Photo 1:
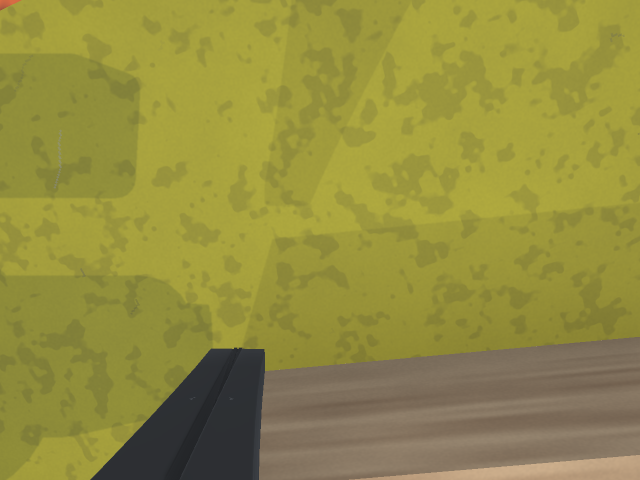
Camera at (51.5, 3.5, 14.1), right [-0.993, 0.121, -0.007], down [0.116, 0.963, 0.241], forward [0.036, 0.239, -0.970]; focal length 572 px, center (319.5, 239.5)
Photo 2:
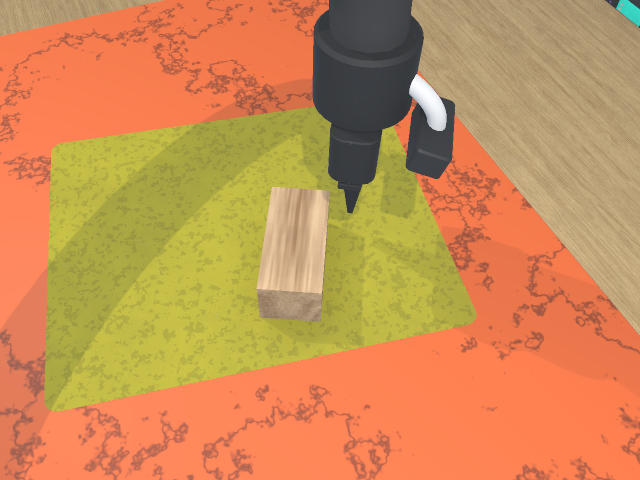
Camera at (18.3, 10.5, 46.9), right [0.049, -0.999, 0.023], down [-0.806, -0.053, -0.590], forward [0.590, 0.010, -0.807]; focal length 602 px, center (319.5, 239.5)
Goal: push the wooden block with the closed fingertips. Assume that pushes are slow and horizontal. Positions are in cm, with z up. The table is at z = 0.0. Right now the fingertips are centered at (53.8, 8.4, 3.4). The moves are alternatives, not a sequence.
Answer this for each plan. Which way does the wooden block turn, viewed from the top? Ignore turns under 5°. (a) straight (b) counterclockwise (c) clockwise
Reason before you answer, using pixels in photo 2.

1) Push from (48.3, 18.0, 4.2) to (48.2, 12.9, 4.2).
Center of mass: (295, 252)
Path: (238, 246) to (297, 250)
Looking along the push, its line passes 1.0 cm right of the center of mass.
Pushing on the right turns it counterclockwise.
Answer: b

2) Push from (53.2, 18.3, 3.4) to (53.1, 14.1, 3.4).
Center of mass: (295, 252)
Path: (243, 208) to (288, 211)
Looking along the push, its line passes 3.8 cm left of the center of mass.
Pushing on the left turns it clockwise.
Answer: c

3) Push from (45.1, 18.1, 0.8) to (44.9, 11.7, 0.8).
Center of mass: (295, 252)
Path: (236, 299) to (309, 304)
Looking along the push, its line passes 4.3 cm right of the center of mass.
Pushing on the right turns it counterclockwise.
Answer: b
